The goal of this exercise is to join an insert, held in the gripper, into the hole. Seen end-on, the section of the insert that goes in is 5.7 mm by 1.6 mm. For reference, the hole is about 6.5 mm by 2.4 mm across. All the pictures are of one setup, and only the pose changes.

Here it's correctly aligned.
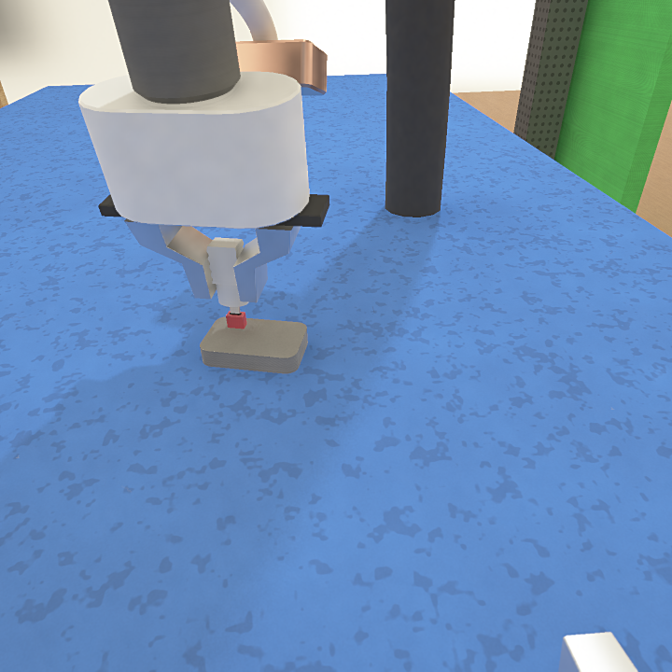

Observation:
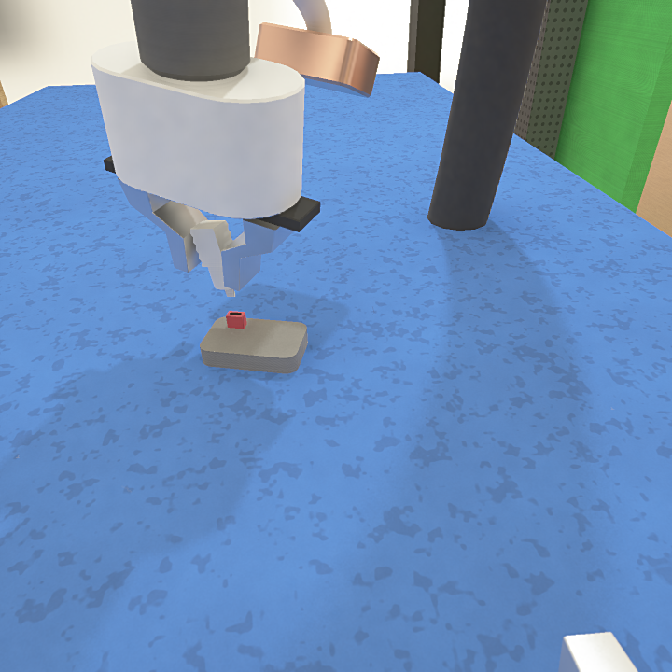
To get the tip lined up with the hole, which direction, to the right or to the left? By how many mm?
Right, 0.7 mm
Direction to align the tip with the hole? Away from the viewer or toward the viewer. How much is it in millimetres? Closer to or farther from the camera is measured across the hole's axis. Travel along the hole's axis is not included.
Toward, 4.5 mm
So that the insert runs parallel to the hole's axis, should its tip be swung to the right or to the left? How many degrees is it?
Left, 8.6°
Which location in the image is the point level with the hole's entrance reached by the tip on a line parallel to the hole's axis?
[233, 309]
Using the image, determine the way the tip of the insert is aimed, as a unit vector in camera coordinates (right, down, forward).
[0.18, 0.83, 0.53]

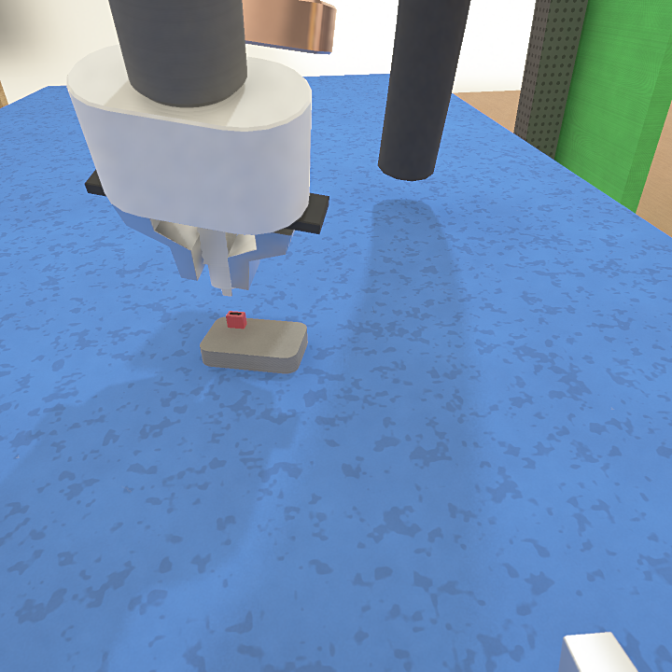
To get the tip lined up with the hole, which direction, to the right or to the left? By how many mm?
Right, 2.6 mm
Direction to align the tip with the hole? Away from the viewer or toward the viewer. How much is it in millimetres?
Toward, 2.6 mm
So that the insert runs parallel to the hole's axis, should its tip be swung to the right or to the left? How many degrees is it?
Left, 0.1°
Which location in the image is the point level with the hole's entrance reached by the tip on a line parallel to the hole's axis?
[230, 311]
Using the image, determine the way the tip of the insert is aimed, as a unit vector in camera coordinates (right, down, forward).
[0.02, 0.82, 0.57]
